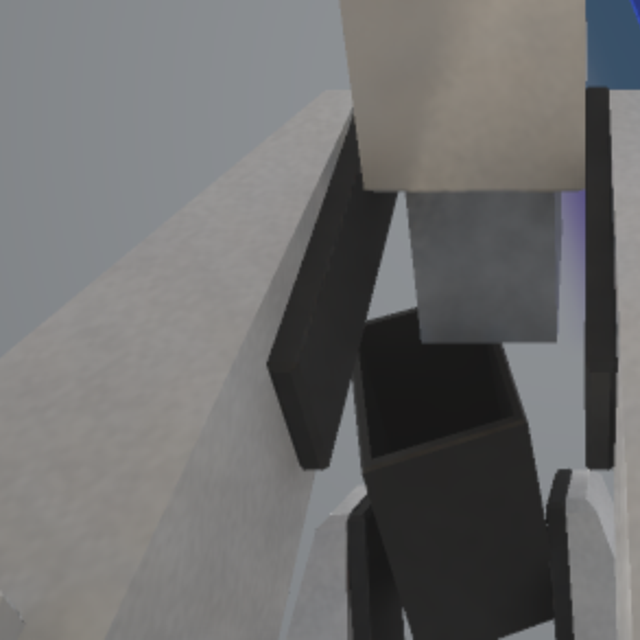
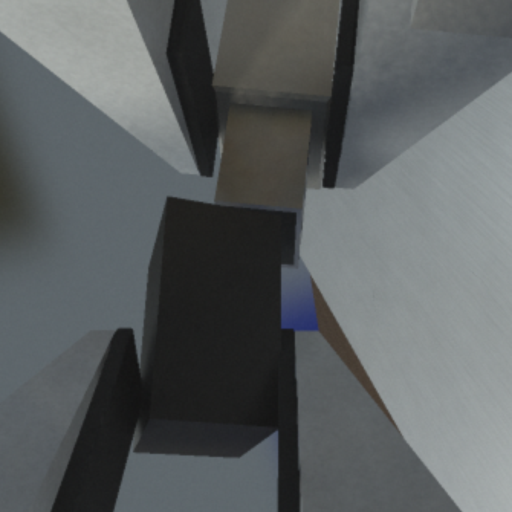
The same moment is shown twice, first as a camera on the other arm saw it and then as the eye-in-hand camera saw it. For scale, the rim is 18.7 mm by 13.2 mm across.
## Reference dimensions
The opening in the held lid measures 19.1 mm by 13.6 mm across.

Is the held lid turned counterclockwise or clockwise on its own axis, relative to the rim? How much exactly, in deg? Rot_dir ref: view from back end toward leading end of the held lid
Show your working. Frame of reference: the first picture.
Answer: Across its leading end, its midline runs from (352, 390) to (503, 347)
Matched to the rim, that would run from (354, 374) to (505, 362)
So it's rolled about 17° clockwise
Final answer: 17° clockwise
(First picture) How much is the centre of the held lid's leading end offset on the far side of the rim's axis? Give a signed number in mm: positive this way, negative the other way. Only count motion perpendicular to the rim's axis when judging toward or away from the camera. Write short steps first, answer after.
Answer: The first picture: leading end at (429, 368), rim at (497, 282)
The second picture: leading end at (210, 242), rim at (259, 237)
Let g be the gap along the axis, d the offset away from the first picture's camera, and s the offset to the right in the first picture
s ≈ -7.7 mm
In the first picture it looks 8.1 mm out along the axis: 0.79 g - 0.61 d - 0.03 s = 8.1
In the second picture it looks 1.7 mm out along the axis: 0.86 g + 0.51 d + 0.04 s = 1.7
Solving: g = 5.6 mm, d = -5.6 mm
Final answer: -5.6
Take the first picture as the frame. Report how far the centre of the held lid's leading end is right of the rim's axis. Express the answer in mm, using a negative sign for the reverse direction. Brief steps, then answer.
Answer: Leading end at (429, 368), rim at (497, 282)
Gap along the axis ≈ 5.7 mm
Pushed straight on, it lands at (425, 325)
Its miss has a component of 75.9 px left
Scale that way ≈ 9.84 px/mm
Offset = 75.9 / 9.84 = 7.7 mm
Final answer: -7.7
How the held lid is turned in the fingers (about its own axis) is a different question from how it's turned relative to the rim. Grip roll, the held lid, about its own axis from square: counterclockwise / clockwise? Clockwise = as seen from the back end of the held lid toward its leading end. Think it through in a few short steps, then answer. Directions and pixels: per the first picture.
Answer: Across its leading end, its midline runs from (352, 390) to (503, 347)
Square in the fingers, that would run from (354, 374) to (505, 362)
So it's rolled about 17° clockwise
Final answer: Clockwise
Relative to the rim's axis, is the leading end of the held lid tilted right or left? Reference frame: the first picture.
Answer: Left
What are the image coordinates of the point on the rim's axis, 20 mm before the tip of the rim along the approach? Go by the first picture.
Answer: (505, 420)
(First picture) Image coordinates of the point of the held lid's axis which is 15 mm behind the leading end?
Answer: (454, 469)
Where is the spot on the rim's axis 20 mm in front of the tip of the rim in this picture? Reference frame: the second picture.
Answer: (244, 351)
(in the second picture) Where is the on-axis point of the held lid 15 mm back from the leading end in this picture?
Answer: (205, 335)
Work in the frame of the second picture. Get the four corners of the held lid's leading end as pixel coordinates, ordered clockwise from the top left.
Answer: (167, 194), (281, 214), (243, 279), (148, 266)
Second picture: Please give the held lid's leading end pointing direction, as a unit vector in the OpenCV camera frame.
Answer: [-0.01, -0.93, 0.36]
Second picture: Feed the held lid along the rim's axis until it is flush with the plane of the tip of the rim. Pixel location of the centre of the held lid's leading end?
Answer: (215, 210)
